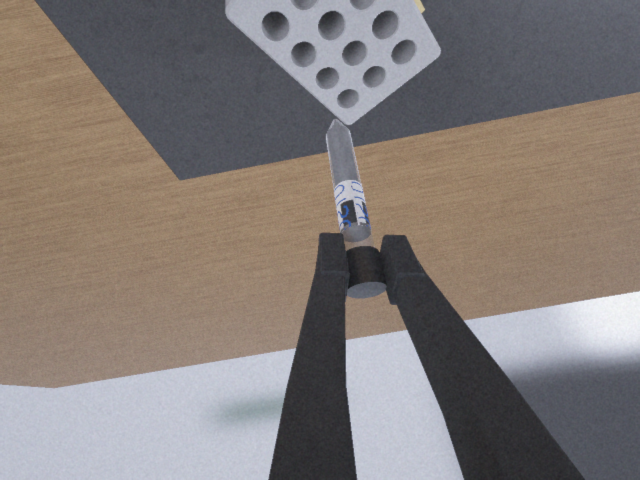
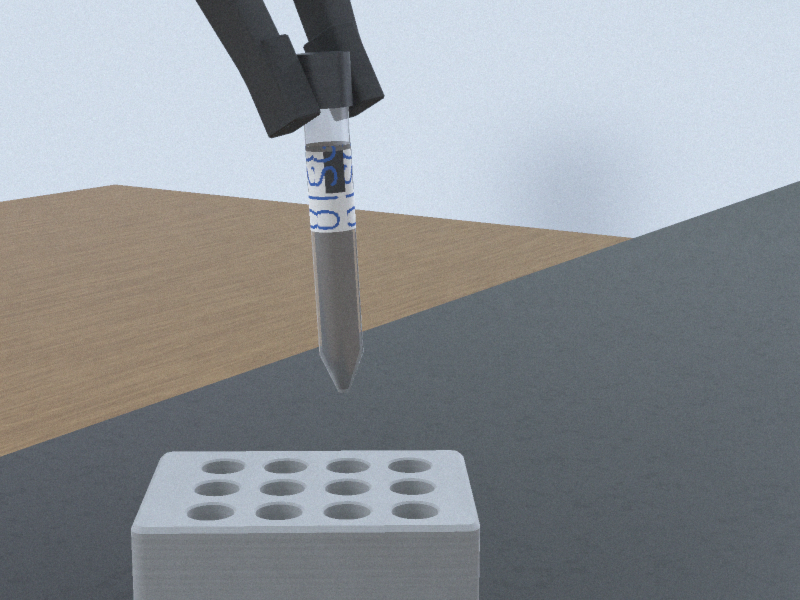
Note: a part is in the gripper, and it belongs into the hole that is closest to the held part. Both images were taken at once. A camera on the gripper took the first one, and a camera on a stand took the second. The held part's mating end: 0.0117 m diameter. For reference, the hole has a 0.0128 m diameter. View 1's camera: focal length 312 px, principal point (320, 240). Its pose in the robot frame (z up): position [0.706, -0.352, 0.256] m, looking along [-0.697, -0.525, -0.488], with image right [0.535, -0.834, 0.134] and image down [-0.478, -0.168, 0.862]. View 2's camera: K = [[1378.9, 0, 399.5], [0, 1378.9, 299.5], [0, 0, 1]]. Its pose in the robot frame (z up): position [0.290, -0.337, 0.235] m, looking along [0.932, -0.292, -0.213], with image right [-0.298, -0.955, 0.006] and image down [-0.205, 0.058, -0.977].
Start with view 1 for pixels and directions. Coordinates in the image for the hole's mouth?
(327, 79)

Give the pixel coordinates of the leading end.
(335, 121)

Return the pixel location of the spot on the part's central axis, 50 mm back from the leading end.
(350, 201)

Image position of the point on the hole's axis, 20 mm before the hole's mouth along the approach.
(333, 103)

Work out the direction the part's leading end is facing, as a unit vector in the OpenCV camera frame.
[-0.09, -0.84, 0.53]

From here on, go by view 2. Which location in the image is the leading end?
(343, 391)

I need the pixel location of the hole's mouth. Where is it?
(346, 510)

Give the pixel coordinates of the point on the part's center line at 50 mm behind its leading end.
(331, 205)

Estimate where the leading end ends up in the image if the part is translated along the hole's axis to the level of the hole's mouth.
(344, 511)

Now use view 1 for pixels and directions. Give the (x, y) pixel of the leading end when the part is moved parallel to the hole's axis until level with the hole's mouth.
(325, 79)

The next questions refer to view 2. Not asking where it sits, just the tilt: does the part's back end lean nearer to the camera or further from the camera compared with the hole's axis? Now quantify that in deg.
Nearer, 0.1°

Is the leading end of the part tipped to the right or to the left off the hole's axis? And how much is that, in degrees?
Right, 3.4°

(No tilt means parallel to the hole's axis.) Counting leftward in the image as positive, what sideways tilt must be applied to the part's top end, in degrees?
-3.4°

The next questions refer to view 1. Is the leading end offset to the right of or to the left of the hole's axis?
Left
